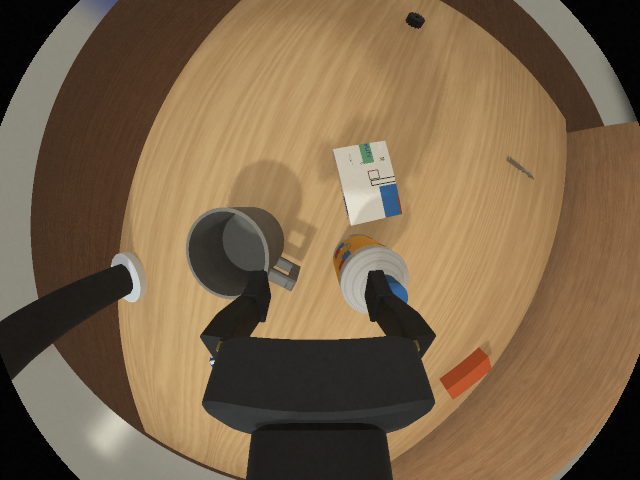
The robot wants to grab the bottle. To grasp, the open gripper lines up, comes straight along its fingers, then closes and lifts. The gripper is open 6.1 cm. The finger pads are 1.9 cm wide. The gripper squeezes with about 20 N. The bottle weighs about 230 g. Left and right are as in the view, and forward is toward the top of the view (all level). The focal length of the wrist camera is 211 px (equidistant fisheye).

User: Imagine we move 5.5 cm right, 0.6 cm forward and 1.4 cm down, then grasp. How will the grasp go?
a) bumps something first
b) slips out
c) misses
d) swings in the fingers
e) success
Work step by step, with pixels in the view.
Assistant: Open fingertips: (353, 269) and (431, 266)
Their height above the table: 12.4 cm
Way in: clear.
The fingers overlap it by 1.0 cm from their tips.
They meet a corner or a slope.
That's too steep for friction to hold.
Answer: b
